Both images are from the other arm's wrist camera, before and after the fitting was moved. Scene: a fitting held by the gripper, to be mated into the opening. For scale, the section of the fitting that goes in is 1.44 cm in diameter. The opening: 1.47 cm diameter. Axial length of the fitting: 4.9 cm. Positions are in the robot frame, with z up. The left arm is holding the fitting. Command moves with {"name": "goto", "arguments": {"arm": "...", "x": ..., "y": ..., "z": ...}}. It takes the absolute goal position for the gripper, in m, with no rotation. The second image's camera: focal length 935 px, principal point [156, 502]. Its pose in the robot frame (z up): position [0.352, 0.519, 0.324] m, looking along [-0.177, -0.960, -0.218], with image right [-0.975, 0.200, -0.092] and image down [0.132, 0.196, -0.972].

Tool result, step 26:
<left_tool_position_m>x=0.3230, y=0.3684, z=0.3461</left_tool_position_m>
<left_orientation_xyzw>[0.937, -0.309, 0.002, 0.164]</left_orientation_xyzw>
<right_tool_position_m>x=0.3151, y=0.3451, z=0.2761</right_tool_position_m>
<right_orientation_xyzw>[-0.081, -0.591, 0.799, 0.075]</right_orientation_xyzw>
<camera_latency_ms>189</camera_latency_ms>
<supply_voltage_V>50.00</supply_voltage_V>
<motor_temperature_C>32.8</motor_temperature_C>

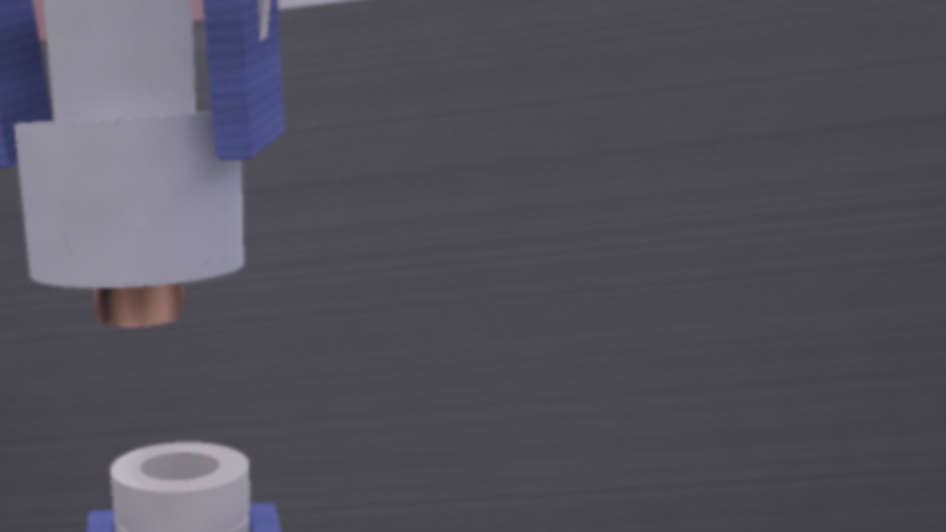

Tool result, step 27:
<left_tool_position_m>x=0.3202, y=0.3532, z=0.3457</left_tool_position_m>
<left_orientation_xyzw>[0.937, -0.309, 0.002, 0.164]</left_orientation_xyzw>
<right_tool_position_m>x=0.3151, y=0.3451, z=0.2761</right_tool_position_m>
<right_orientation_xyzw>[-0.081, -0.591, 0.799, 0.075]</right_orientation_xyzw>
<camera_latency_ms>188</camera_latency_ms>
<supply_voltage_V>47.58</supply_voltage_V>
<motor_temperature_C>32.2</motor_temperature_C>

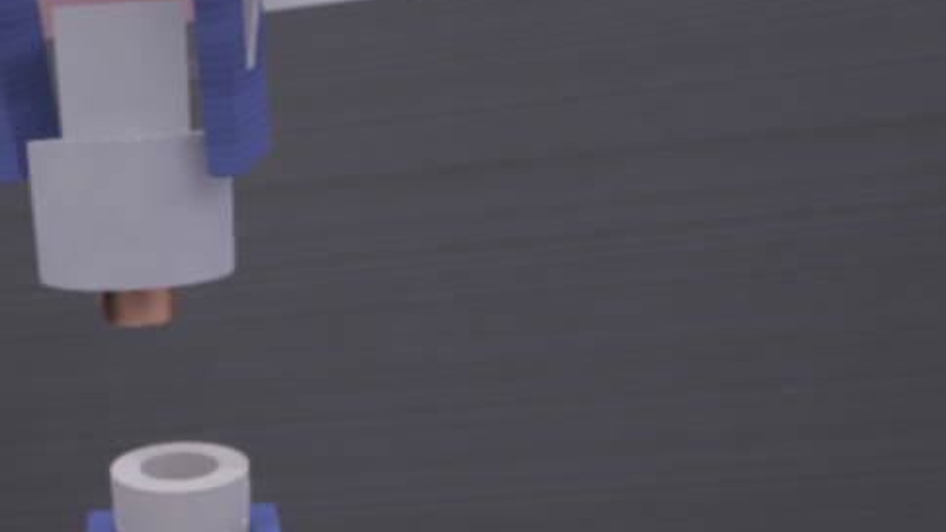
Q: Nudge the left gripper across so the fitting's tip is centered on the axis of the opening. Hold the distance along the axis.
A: {"name": "goto", "arguments": {"arm": "left", "x": 0.3167, "y": 0.3642, "z": 0.3437}}

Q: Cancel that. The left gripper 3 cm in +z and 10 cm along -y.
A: {"name": "goto", "arguments": {"arm": "left", "x": 0.3202, "y": 0.2532, "z": 0.3757}}
